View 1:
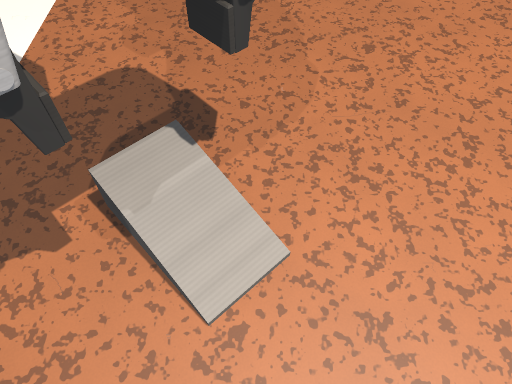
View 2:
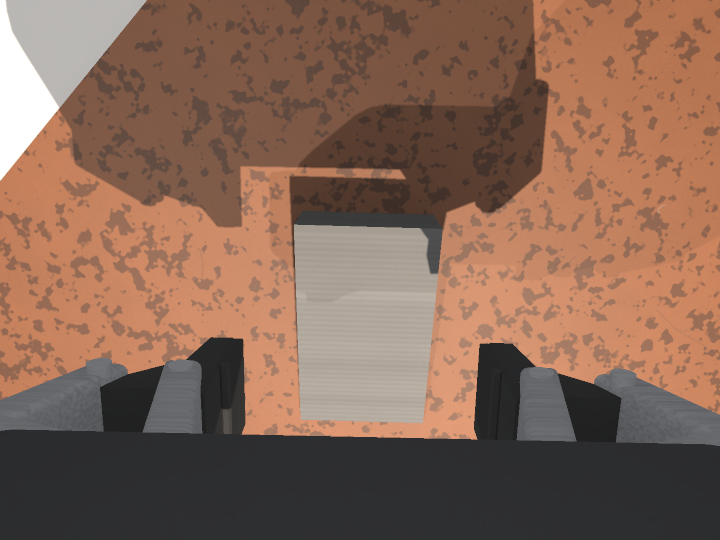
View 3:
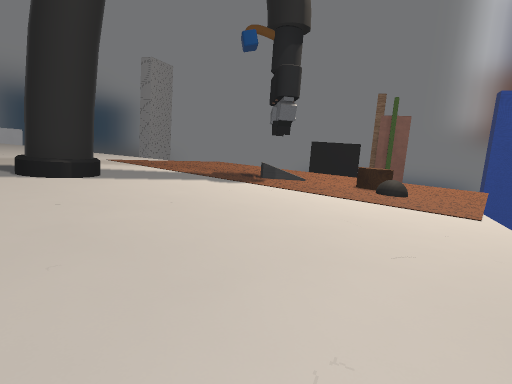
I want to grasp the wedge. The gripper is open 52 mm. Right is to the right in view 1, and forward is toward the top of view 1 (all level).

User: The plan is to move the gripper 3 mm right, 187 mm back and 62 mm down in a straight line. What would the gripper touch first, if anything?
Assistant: The cylinder
